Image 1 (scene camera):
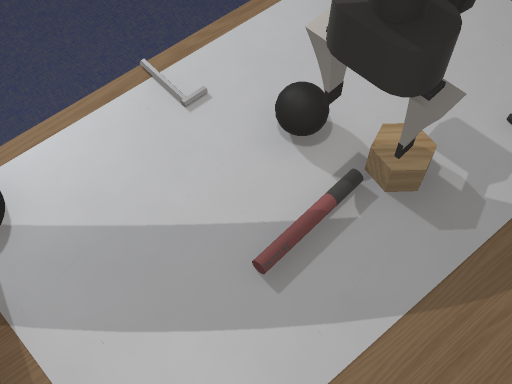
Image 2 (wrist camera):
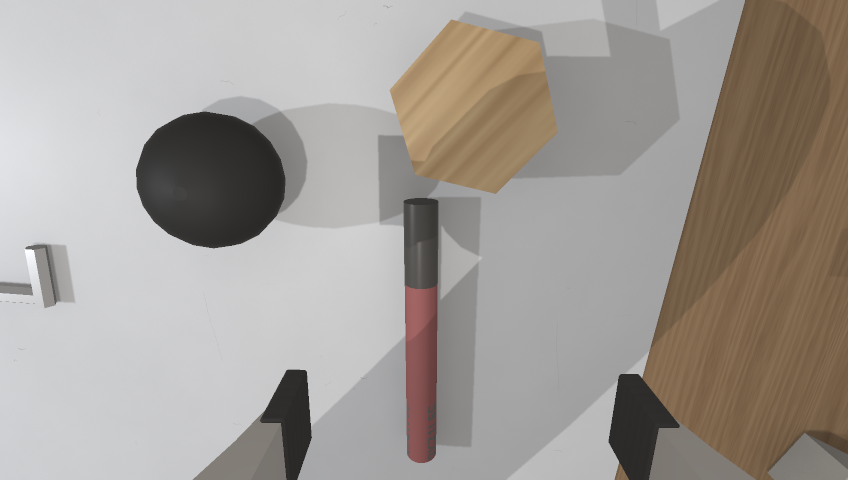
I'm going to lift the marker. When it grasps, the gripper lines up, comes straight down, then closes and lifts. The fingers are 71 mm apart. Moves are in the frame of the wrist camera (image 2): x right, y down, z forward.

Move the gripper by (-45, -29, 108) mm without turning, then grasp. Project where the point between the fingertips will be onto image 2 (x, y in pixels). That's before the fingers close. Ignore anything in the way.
(347, 261)

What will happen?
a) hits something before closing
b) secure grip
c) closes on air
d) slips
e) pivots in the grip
a

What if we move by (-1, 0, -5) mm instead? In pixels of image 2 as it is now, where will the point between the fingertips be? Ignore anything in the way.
(460, 415)

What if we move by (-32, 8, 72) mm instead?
(365, 357)

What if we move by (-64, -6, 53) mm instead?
(268, 332)

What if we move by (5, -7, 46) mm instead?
(463, 334)

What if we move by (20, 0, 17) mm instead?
(528, 383)

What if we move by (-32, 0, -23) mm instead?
(299, 453)

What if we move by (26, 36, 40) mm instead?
(531, 470)
